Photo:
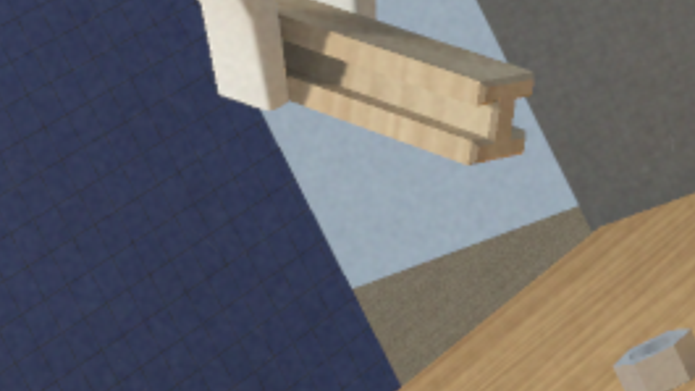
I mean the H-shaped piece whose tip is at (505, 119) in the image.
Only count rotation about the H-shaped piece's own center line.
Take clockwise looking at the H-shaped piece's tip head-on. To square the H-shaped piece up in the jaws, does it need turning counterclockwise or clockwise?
counterclockwise

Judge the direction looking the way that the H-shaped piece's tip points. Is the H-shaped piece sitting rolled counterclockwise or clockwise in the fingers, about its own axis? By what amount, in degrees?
17.3° counterclockwise

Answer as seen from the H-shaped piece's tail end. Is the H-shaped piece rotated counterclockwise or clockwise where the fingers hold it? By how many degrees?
17.3° counterclockwise

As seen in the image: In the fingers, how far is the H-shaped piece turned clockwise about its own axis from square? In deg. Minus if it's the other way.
17.3
